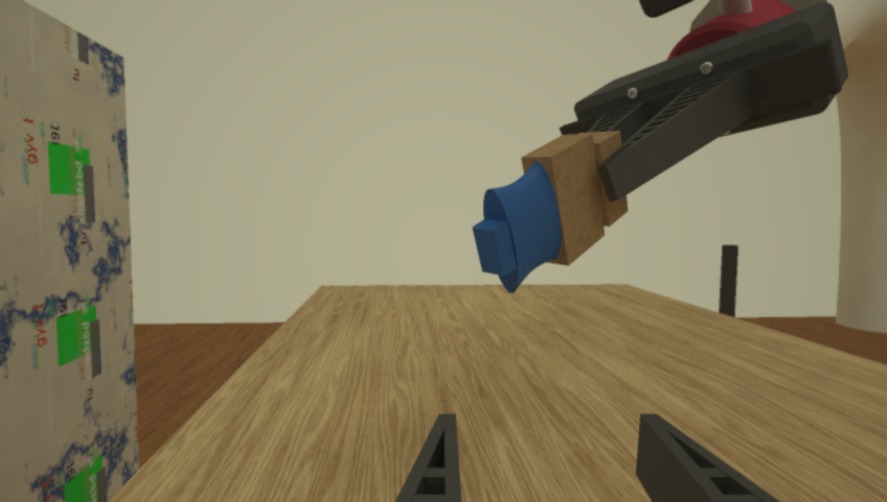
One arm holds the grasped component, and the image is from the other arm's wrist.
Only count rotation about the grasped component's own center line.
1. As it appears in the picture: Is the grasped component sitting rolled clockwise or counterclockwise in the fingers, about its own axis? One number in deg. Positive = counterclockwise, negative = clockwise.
-12
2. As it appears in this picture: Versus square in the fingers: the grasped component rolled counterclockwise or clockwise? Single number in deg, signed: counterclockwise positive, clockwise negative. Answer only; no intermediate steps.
-12
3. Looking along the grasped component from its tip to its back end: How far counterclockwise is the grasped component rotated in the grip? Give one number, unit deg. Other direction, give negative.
-12
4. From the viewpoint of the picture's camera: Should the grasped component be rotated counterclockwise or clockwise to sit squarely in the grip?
counterclockwise
